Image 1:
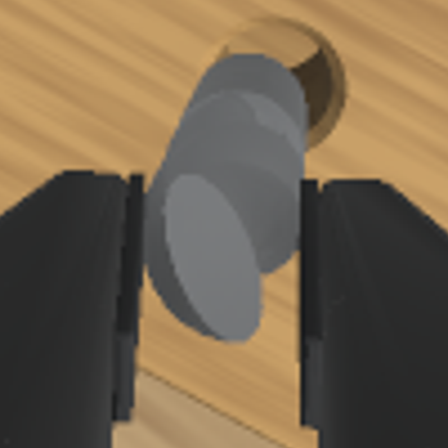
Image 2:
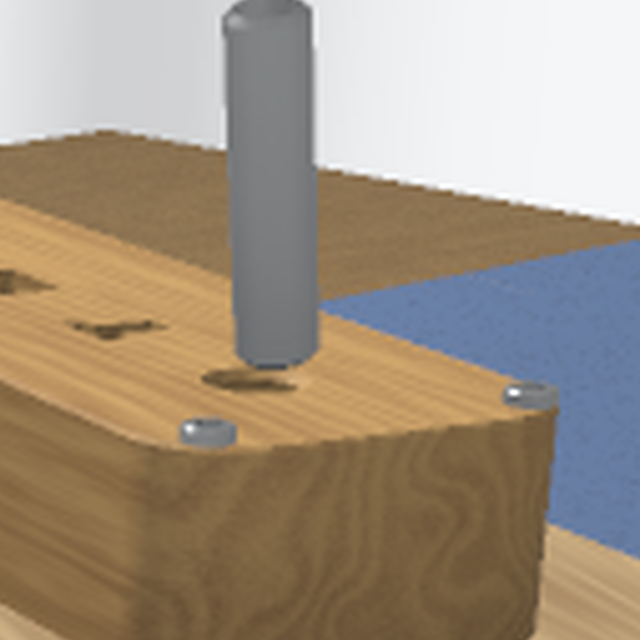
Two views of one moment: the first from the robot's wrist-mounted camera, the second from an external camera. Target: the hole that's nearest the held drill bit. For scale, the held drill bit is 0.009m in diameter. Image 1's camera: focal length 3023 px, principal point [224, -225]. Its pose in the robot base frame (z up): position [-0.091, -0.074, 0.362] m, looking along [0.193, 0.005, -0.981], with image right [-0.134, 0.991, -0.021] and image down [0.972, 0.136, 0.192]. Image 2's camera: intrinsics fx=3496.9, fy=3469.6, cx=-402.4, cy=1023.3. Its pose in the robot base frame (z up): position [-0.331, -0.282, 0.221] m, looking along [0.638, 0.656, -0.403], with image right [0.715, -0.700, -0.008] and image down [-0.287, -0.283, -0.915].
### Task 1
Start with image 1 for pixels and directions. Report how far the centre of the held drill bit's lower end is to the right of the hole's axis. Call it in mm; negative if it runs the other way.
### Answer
-1.7

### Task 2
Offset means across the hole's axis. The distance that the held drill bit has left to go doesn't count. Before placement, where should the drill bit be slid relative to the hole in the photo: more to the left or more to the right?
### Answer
It should be slid more to the right.

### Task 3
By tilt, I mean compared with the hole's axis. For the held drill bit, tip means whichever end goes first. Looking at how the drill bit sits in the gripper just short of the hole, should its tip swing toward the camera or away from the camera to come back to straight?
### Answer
Its tip should swing 12° toward the camera.

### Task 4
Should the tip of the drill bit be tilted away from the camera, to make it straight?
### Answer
No

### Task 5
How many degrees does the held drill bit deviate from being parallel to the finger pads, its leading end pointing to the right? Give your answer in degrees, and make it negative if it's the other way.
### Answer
1

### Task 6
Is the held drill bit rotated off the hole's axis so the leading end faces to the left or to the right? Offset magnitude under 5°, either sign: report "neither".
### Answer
neither
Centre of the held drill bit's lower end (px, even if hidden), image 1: [248, 109]
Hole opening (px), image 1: [271, 88]
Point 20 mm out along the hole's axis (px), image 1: [269, 169]
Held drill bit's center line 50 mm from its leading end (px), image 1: [232, 180]
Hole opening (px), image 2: [256, 380]
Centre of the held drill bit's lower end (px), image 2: [277, 356]
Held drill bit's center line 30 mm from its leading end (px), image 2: [269, 85]
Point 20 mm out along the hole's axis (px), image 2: [269, 193]
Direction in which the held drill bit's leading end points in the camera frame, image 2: [0.13, 0.82, 0.55]
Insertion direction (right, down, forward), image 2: [0.01, 0.92, 0.40]
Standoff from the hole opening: 2.7 mm
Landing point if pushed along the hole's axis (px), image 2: [275, 381]
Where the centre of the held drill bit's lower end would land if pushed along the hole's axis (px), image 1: [249, 99]
